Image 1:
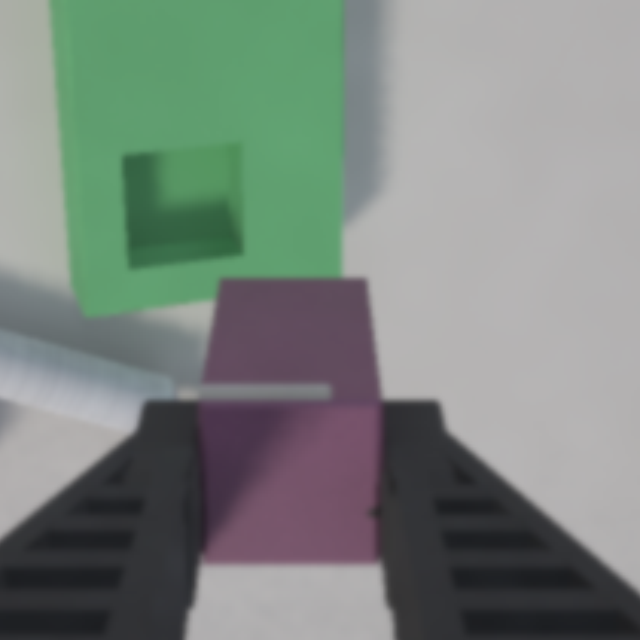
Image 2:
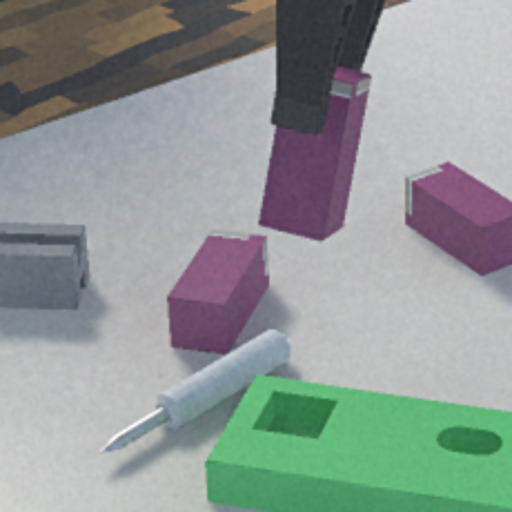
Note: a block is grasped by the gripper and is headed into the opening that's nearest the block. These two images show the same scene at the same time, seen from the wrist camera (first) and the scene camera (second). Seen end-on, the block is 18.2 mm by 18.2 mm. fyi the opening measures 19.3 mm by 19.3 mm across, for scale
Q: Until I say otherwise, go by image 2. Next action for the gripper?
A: Swing the block's back end 12 degrees left and 15 degrees towards the camera, pivoting on its tip. Shift the block 3.5 mm left. Then slide it straight in.
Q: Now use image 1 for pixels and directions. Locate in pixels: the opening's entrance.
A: (184, 206)
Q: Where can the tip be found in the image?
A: (293, 345)
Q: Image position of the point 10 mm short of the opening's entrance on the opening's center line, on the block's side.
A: (200, 228)
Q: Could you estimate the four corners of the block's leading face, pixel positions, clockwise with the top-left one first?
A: (224, 280), (362, 280), (360, 408), (227, 408)
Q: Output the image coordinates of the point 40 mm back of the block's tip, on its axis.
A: (291, 473)
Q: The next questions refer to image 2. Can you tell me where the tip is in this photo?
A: (300, 227)
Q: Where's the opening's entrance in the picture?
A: (295, 414)
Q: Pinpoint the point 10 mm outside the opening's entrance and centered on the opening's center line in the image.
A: (294, 384)
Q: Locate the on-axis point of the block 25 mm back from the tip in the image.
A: (317, 137)
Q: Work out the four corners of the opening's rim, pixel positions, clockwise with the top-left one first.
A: (273, 390), (338, 400), (318, 439), (251, 428)
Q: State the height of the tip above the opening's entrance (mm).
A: 60.2 mm
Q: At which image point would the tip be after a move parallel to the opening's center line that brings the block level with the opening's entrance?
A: (307, 414)
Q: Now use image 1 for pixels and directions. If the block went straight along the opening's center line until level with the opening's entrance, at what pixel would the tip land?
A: (178, 187)
